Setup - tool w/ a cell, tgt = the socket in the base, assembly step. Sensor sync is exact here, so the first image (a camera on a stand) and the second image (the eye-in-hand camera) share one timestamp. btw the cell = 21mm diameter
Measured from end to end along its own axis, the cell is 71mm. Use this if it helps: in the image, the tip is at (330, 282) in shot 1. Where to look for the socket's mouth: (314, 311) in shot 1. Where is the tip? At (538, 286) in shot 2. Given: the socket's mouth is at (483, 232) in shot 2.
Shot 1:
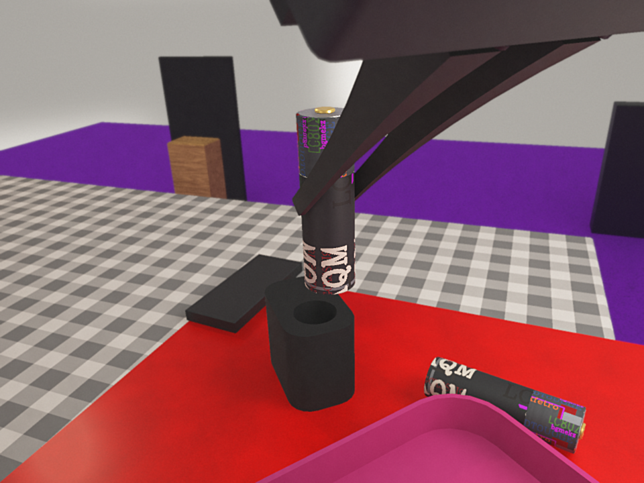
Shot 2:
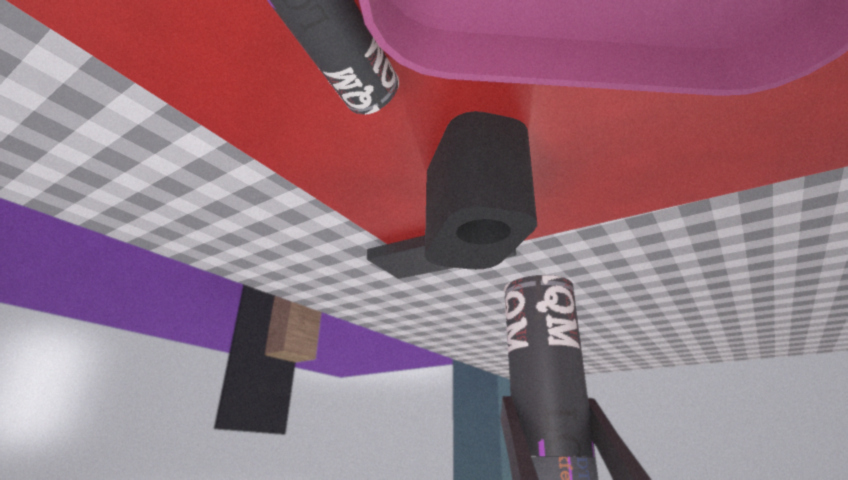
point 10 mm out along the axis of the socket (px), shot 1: (314, 294)
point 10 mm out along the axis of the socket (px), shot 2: (484, 254)
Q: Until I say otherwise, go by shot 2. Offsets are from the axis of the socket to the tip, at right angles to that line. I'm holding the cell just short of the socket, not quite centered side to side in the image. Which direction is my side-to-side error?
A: Rightward.
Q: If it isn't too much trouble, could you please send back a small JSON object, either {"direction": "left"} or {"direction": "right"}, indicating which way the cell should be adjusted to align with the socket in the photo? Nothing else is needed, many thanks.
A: {"direction": "left"}
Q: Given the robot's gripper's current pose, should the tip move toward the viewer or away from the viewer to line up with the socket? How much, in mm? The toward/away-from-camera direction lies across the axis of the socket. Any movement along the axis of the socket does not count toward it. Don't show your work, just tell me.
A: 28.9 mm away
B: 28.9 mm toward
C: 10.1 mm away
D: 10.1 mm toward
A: A
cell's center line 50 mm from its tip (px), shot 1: (326, 165)
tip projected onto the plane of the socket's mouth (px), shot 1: (332, 351)
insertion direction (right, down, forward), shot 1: [0.03, 0.91, 0.42]
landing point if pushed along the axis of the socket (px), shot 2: (529, 190)
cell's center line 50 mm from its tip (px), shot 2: (555, 465)
